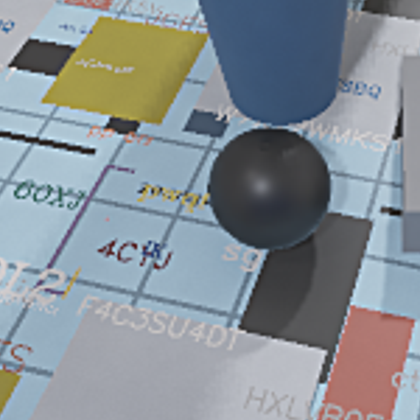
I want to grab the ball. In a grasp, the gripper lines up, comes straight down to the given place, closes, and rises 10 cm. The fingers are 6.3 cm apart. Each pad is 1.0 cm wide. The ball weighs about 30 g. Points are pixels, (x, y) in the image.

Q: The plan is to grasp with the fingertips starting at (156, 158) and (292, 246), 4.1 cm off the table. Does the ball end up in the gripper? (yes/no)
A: no
